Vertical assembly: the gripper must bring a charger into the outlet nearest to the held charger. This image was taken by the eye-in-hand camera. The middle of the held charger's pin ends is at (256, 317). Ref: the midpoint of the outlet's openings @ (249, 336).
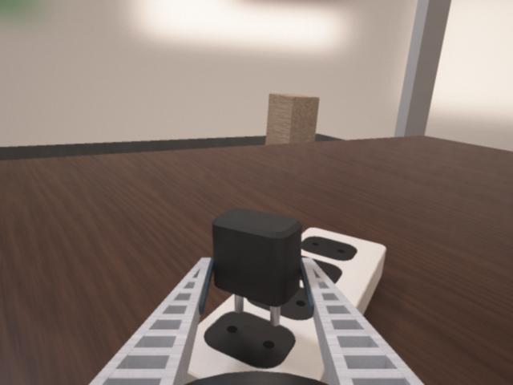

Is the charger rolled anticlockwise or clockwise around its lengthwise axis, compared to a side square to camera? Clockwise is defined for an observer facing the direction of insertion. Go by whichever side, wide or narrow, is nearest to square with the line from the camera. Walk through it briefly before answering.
Across its tip, its midline runs from (235, 310) to (279, 325)
Square to the camera, that would run from (231, 317) to (281, 317)
So it's rolled about 31° clockwise
=> Clockwise
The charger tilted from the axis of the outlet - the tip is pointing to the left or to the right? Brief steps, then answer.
Tip at (256, 317)
30 mm back along its center line: (256, 257)
If it were straight, that would be at (261, 258)
The difference has a component of 4.7 px to the left
At about 2.29 px/mm, that's 4.7 / 2.29 = 2.1 mm
Its tail end leans asin(2.1 / 30) = 4° that way, so its tip points to the right
=> Right
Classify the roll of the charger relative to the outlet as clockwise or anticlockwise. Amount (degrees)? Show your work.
Across its tip, its midline runs from (235, 310) to (279, 325)
Matched to the outlet, that would run from (235, 310) to (279, 324)
So it's rolled about 2° clockwise
=> Clockwise, 2°
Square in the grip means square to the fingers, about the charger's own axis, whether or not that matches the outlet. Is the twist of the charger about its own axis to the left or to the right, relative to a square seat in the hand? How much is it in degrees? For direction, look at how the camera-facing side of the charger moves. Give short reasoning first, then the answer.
Across its tip, its midline runs from (235, 310) to (279, 325)
Square in the fingers, that would run from (231, 317) to (281, 317)
So it's rolled about 31° to the left
=> Left, 31°
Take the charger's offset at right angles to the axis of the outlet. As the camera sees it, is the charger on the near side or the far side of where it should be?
the far side
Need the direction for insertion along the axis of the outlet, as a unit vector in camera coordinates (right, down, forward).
[-0.07, 0.95, 0.30]
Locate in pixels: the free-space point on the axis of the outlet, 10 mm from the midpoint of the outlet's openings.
(251, 317)
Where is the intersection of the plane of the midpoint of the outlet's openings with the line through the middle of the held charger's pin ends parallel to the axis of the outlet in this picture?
(255, 330)
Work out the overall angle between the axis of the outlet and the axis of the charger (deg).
4°
